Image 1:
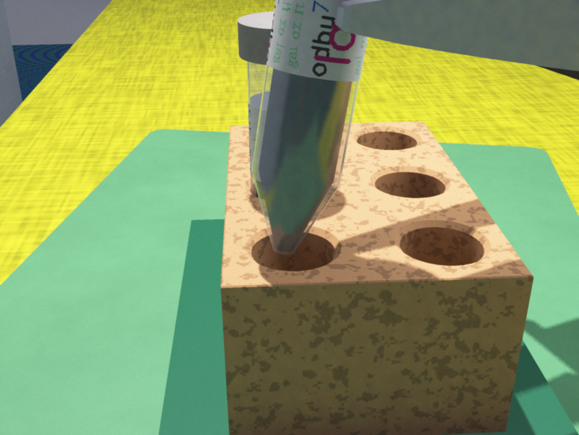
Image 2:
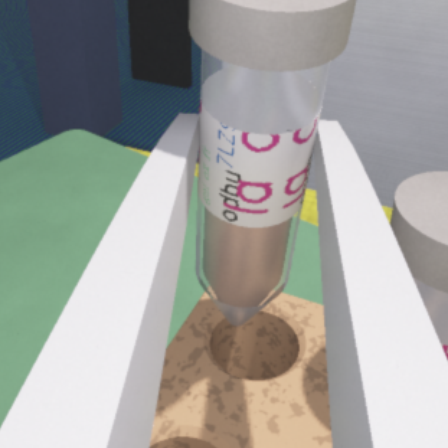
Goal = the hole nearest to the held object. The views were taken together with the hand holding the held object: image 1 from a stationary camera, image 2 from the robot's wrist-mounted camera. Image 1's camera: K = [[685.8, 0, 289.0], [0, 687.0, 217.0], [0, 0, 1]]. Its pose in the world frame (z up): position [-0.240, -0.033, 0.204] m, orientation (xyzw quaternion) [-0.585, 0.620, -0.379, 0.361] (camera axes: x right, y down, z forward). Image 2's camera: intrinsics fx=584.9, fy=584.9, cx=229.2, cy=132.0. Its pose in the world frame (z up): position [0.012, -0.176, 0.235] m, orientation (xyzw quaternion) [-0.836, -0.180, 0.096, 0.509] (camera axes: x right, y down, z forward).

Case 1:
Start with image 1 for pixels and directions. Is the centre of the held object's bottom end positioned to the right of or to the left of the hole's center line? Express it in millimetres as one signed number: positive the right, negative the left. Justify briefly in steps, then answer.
Tip at x=283, y=250, hole at x=293, y=246
Gap along the axis ≈ 3.0 mm
Pushed straight in, it lands at x=283, y=258
Its miss has a component of 9.7 px to the left
Scale that way ≈ 2.92 px/mm
Offset = 9.7 / 2.92 = 3.3 mm
Answer: -3.3
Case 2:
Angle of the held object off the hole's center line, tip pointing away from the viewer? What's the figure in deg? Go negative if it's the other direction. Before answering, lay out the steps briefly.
If it were straight, the held object would be seen about 60° from end-on
It's seen about 67° from end-on
Its top leans 67 - 60 = 7° away from the viewer, so its tip points toward the viewer
Answer: -7
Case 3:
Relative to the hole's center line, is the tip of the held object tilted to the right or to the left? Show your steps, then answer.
Tip at x=283, y=250
50 mm back along its center line: x=308, y=103
If it were straight, that would be at x=282, y=106
The difference has a component of 25.9 px to the right
At about 3.26 px/mm, that's 25.9 / 3.26 = 7.9 mm
Its top leans asin(7.9 / 50) = 9° that way, so its tip points to the left
Answer: Left
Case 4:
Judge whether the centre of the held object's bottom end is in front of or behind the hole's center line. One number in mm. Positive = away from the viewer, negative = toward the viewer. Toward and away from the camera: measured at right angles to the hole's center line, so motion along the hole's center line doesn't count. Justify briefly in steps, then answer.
Image 1: tip at x=283, y=250, hole at x=293, y=246
Image 2: tip at x=237, y=316, hole at x=254, y=338
Let g be the gap along the axis, d the offset away from image 1's camera, and s the offset to the right in image 1
s ≈ -3.3 mm
In image 1 it looks -1.3 mm out along the axis: 0.87 g + 0.49 d = -1.3
In image 2 it looks -6.3 mm across the axis (right is positive): 0.93 d - 0.37 s = -6.3
Solving: g = 3.1 mm, d = -8.1 mm
Answer: -8.1
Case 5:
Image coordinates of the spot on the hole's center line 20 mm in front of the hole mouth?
x=293, y=193
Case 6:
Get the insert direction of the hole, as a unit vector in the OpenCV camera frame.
[0.00, 0.89, 0.45]
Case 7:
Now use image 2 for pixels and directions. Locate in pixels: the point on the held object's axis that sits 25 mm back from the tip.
x=242, y=269
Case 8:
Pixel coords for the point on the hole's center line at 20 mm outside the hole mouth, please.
x=257, y=292
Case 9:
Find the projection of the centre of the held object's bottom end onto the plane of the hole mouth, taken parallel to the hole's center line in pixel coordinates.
x=236, y=323
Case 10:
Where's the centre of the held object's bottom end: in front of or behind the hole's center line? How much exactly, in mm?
6.2 mm behind
